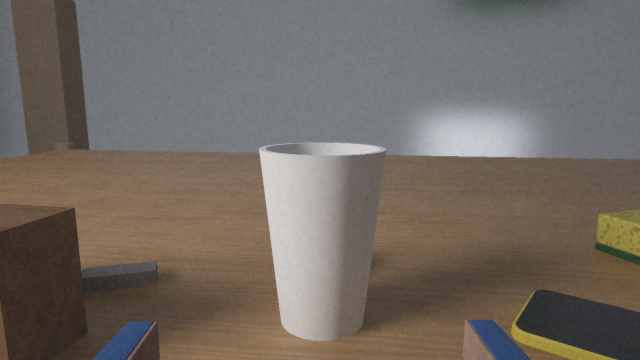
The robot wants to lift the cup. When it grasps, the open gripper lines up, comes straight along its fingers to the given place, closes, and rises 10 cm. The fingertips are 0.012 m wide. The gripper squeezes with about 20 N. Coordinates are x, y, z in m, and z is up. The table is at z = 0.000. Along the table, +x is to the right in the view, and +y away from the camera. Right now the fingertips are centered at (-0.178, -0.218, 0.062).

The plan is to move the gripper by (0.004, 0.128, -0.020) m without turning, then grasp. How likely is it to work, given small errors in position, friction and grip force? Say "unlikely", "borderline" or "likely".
likely
